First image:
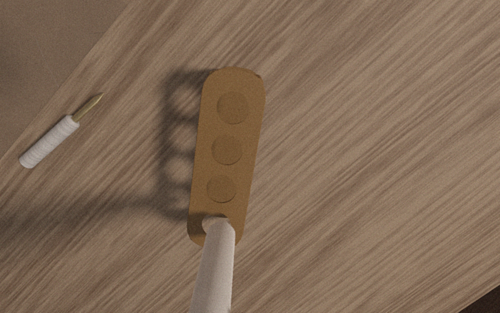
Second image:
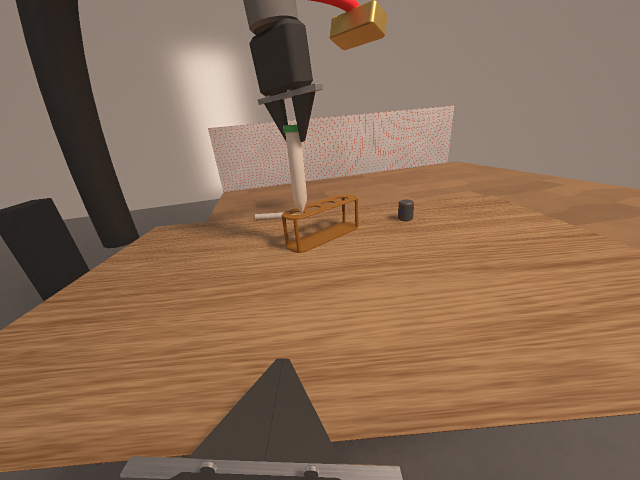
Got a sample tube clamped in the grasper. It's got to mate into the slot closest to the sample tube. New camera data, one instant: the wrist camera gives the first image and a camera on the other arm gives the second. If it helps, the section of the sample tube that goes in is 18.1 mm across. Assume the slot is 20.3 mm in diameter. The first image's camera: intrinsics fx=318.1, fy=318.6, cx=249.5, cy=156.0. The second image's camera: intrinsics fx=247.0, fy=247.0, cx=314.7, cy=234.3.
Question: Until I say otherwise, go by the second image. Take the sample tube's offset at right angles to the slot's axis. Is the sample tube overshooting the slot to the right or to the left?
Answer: right
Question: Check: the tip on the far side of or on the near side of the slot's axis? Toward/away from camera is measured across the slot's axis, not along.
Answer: Near side
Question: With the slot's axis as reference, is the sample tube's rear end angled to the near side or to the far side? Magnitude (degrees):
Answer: Near side, 1 degree
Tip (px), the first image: [222, 222]
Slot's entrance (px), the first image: [216, 225]
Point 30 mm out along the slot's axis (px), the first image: [210, 250]
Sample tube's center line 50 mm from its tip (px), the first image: [216, 268]
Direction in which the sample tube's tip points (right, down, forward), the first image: [-0.01, -0.29, 0.96]
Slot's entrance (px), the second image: [297, 213]
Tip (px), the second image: [301, 211]
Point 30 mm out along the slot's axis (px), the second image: [294, 191]
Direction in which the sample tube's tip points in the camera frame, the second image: [0.08, 0.91, 0.41]
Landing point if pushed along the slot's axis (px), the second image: [301, 212]
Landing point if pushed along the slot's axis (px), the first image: [223, 221]
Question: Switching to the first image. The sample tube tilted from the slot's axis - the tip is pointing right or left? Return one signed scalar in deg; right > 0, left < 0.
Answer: -1
